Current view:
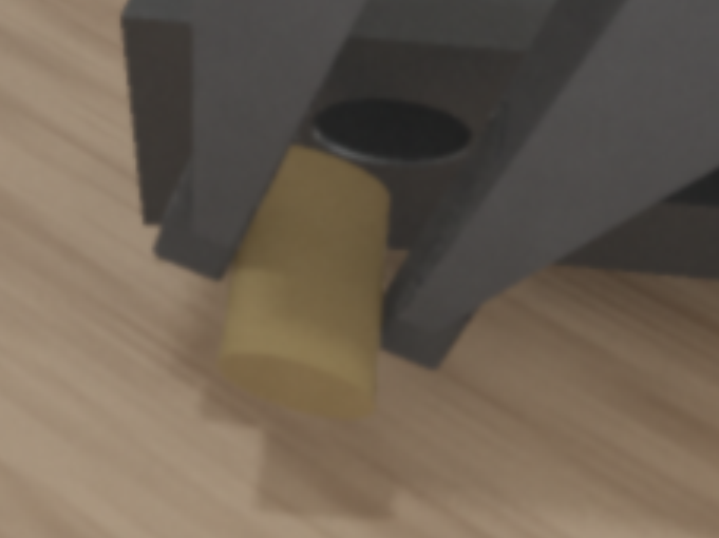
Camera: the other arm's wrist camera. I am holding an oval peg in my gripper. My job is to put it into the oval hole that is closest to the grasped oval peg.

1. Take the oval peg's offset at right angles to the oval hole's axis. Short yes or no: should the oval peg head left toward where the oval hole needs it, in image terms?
No

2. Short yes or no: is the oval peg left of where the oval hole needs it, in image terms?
Yes

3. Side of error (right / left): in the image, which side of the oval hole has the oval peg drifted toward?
Left

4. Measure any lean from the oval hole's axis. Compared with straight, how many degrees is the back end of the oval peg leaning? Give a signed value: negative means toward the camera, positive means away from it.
+2°

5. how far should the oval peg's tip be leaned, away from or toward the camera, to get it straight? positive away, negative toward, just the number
+2°

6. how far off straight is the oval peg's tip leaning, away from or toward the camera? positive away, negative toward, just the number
-2°

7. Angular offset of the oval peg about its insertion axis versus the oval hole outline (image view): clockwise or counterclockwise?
clockwise

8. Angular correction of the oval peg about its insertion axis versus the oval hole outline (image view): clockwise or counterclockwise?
counterclockwise

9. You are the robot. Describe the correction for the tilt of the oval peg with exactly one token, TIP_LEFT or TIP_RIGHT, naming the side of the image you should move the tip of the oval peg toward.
TIP_RIGHT
